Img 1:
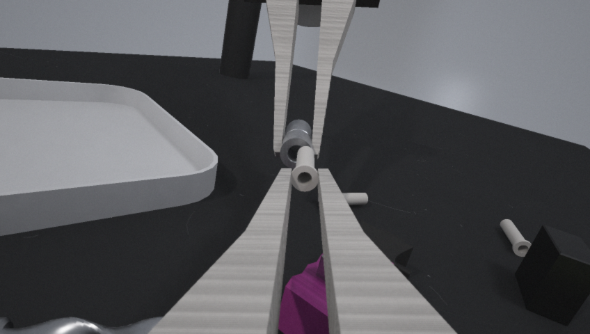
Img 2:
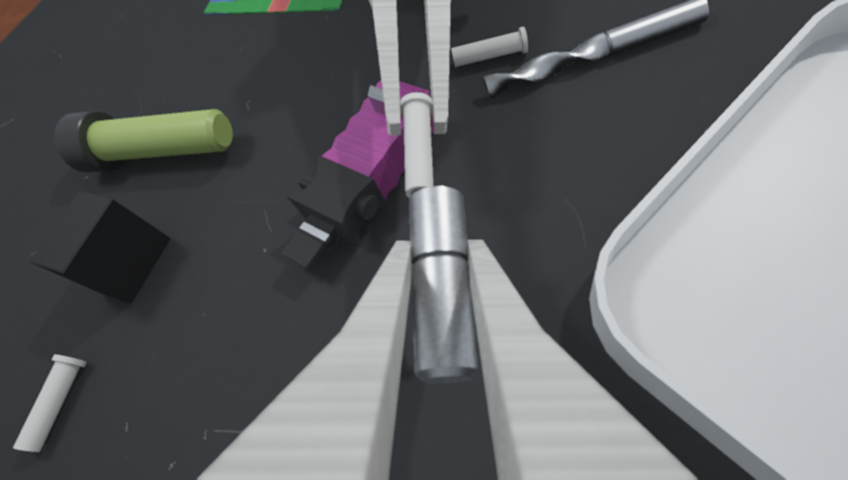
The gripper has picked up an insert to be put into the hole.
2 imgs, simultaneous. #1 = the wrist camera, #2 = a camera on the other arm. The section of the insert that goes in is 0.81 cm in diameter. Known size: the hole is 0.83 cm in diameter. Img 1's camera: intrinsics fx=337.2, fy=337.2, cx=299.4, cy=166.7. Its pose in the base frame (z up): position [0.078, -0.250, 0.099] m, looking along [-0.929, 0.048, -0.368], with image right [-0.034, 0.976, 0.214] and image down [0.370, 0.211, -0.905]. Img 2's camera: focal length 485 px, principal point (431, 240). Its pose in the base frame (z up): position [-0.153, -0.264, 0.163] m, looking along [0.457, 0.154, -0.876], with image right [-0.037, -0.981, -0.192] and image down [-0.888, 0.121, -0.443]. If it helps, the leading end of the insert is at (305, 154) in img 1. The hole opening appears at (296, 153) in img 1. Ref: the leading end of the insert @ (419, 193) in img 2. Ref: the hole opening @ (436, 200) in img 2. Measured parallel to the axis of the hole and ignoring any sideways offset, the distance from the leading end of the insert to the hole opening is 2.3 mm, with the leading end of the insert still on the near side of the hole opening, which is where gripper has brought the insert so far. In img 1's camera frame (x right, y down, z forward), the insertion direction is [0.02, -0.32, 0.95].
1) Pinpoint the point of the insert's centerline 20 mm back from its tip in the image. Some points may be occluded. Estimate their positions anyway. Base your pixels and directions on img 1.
(305, 167)

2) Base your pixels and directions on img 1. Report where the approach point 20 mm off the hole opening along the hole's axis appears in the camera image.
(294, 166)

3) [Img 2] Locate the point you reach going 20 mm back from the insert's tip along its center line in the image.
(417, 137)

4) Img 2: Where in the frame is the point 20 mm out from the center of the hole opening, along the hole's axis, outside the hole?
(432, 143)

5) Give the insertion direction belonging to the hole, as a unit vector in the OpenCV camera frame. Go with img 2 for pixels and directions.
[0.05, 0.91, -0.41]

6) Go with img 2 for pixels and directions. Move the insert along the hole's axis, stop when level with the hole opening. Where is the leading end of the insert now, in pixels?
(419, 200)

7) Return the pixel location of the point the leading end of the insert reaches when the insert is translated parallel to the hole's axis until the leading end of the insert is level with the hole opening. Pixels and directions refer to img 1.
(305, 152)

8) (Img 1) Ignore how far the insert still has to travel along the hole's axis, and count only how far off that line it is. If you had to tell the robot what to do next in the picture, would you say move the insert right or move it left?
I'd say move it left.

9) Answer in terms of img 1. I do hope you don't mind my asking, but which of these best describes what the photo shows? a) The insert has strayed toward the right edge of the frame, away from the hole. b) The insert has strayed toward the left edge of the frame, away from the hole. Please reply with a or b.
a

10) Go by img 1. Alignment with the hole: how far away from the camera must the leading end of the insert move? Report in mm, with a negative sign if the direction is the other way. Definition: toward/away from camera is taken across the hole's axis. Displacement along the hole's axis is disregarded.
0.9
